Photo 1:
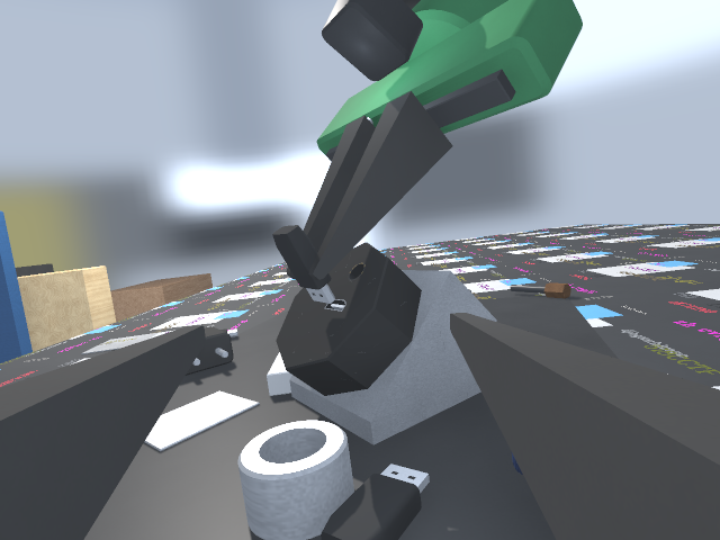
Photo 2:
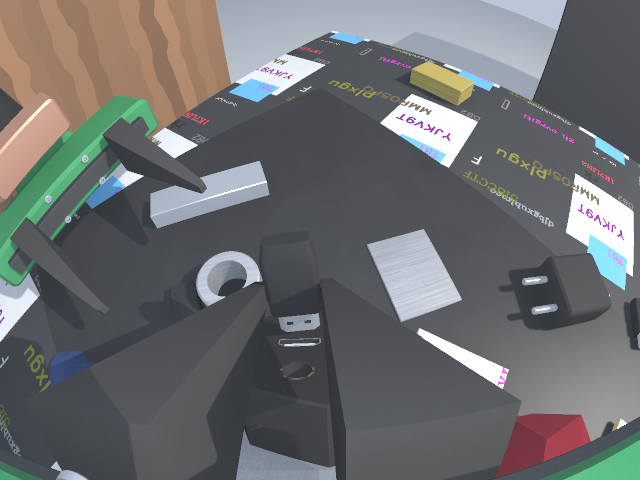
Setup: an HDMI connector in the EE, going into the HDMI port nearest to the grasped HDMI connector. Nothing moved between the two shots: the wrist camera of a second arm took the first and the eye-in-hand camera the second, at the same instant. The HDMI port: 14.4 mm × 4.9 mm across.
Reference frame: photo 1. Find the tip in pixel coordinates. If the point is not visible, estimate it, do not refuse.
(325, 299)
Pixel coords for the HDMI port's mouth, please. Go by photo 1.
(336, 304)
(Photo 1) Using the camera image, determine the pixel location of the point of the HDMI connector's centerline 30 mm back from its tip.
(292, 243)
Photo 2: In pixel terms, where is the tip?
(300, 326)
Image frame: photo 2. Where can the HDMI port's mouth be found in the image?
(299, 342)
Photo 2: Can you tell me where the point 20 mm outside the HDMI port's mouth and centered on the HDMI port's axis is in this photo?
(296, 290)
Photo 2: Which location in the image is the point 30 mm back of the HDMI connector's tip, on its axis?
(287, 256)
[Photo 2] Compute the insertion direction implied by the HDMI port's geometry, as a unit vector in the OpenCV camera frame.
[0.04, 0.98, 0.19]
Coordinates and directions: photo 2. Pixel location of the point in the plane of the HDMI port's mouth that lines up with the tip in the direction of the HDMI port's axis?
(301, 340)
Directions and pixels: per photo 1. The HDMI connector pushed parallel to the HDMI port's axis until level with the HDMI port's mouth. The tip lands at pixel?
(334, 306)
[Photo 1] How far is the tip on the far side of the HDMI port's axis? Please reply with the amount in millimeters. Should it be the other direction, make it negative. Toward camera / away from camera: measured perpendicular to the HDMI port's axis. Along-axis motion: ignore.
0.3
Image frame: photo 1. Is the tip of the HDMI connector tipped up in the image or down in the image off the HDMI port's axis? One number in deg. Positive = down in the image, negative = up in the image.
18.9
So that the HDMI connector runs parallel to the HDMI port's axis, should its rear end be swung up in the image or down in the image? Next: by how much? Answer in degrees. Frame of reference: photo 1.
down, 18.9°
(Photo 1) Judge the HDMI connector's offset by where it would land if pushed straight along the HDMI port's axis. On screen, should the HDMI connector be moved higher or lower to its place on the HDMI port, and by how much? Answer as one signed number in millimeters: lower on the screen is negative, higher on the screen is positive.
+1.2 mm
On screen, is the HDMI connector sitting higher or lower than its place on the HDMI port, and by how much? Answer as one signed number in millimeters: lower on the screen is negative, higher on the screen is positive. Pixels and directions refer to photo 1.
-1.2 mm
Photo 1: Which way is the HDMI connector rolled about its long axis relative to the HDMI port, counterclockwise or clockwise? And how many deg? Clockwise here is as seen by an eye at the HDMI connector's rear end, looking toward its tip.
counterclockwise, 1.0°
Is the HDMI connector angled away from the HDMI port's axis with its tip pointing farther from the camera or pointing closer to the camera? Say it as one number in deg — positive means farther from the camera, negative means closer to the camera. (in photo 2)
18.3
